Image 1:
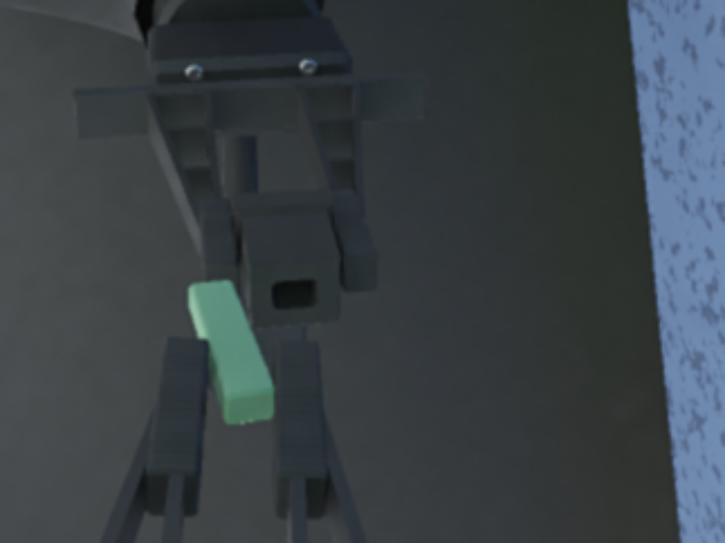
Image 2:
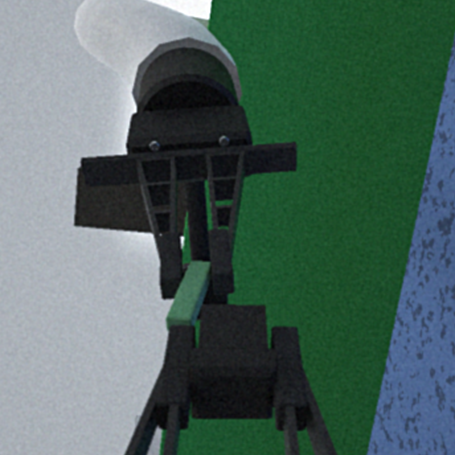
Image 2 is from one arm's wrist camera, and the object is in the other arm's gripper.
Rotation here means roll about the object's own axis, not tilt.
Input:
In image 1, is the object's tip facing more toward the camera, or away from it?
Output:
Away
